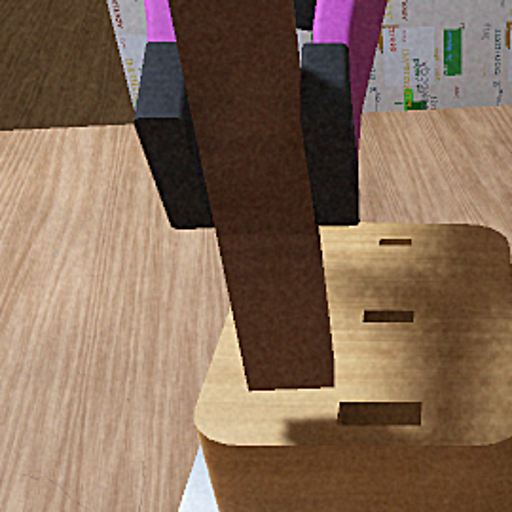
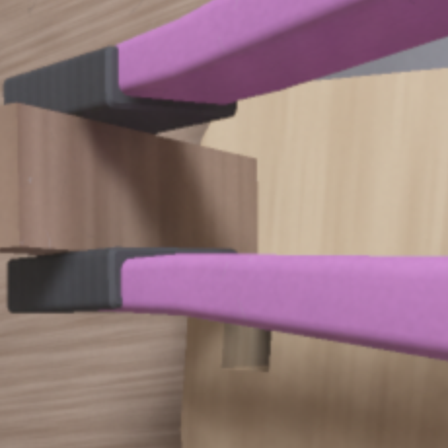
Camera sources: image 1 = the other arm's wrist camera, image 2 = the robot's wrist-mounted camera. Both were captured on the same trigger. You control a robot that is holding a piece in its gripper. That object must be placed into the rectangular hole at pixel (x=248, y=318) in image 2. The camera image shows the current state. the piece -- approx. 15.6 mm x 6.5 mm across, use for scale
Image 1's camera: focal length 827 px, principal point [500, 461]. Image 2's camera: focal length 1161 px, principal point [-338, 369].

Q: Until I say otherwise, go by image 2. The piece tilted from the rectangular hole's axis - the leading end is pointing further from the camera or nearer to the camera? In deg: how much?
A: 0°
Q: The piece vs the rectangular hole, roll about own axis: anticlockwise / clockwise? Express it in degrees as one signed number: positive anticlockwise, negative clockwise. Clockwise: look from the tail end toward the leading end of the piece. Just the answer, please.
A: 4
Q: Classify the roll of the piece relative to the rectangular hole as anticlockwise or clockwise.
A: anticlockwise
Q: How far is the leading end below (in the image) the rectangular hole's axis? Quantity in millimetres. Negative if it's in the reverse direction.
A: -15.8
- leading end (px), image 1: [292, 378]
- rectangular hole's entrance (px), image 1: [379, 413]
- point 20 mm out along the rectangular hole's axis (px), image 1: [373, 327]
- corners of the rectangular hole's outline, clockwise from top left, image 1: [339, 402], [421, 402], [421, 425], [336, 425]
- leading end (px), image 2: [235, 213]
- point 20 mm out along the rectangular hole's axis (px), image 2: [193, 318]
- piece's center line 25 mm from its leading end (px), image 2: [161, 202]
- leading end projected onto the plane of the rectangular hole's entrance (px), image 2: [256, 216]
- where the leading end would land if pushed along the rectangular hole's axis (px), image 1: [298, 412]
